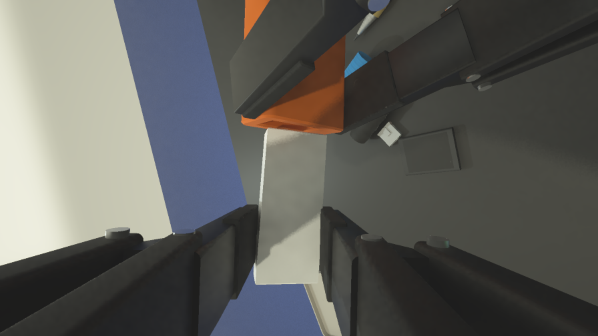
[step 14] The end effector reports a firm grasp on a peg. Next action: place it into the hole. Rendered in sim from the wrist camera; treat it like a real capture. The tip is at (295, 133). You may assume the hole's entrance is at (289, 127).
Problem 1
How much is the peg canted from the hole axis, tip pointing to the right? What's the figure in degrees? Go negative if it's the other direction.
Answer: 2

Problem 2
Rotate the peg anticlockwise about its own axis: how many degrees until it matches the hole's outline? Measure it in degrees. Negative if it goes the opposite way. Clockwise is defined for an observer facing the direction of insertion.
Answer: -26

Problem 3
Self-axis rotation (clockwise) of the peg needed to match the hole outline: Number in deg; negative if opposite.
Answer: 26

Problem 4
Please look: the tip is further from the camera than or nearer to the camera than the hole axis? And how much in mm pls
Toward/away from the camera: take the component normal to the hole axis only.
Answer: Unclear from this view: somewhere between 4.0 mm nearer and 8.0 mm further. A closer look or another angle would help.

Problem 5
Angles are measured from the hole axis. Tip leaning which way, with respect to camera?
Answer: Away from the camera.

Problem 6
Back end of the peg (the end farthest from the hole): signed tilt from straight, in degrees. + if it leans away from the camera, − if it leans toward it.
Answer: -3°

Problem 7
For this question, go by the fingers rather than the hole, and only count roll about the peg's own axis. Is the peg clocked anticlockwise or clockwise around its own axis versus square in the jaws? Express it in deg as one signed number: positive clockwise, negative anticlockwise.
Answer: 13

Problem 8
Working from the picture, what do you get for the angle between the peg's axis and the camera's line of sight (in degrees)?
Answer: 78

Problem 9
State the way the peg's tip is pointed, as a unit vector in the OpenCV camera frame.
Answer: [0.07, -0.99, 0.08]

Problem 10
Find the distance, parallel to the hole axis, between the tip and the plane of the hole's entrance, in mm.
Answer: 3.2 mm

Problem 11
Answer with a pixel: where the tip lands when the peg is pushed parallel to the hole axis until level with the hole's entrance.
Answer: (295, 127)

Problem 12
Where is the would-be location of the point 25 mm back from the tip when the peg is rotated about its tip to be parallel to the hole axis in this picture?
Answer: (293, 185)
